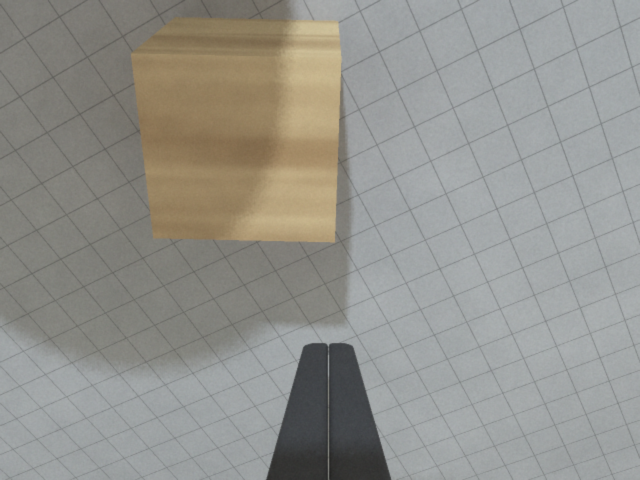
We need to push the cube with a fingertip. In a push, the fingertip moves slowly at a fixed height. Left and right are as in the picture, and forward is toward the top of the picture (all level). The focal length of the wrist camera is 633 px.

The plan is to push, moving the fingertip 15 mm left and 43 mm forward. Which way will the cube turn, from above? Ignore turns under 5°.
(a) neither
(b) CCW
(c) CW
a
